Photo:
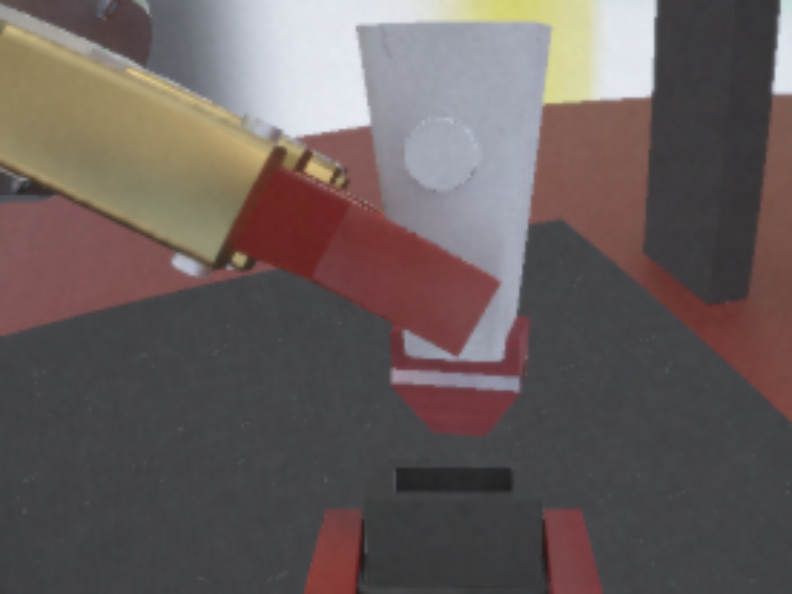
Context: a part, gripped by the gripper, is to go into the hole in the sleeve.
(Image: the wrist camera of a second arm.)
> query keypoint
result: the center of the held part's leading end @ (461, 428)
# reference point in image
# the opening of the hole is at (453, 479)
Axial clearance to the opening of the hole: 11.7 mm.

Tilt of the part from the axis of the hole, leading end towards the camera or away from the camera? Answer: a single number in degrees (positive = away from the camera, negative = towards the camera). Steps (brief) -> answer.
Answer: If it were straight, the part would be seen about 73° from end-on
It's seen about 65° from end-on
Its tail end leans 73 - 65 = 8° towards the camera, so its leading end points away from the camera
Answer: +8

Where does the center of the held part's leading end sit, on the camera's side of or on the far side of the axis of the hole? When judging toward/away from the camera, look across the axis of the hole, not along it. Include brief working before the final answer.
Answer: Leading end at (461, 428), hole at (453, 479)
Gap along the axis ≈ 11.7 mm
Pushed straight in, it lands at (461, 501)
Its miss has a component of 22.7 px towards the camera
Scale that way ≈ 2.24 px/mm
Offset = 22.7 / 2.24 = 10.1 mm
Answer: camera's side

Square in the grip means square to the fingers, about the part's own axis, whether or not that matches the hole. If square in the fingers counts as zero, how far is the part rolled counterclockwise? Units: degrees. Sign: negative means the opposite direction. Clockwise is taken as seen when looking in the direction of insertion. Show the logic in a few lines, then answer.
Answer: Across its leading end, its midline runs from (436, 426) to (487, 430)
Square in the fingers, that would run from (435, 428) to (488, 428)
So it's rolled about 12° clockwise
Answer: -12

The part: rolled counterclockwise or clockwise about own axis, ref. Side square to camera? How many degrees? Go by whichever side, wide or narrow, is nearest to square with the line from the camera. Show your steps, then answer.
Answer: Across its leading end, its midline runs from (436, 426) to (487, 430)
Square to the camera, that would run from (435, 428) to (488, 428)
So it's rolled about 11° clockwise
Answer: clockwise, 11°

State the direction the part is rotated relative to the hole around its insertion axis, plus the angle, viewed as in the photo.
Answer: clockwise, 12°
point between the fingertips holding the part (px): (476, 309)
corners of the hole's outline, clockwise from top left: (395, 467), (510, 467), (515, 491), (391, 491)
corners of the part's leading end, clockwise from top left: (439, 420), (490, 424), (485, 436), (432, 432)
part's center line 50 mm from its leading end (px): (459, 80)
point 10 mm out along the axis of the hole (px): (453, 420)
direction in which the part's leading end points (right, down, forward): [0.01, 0.86, 0.51]
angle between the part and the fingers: 61°
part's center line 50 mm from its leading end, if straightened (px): (462, 82)
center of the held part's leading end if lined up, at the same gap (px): (453, 410)
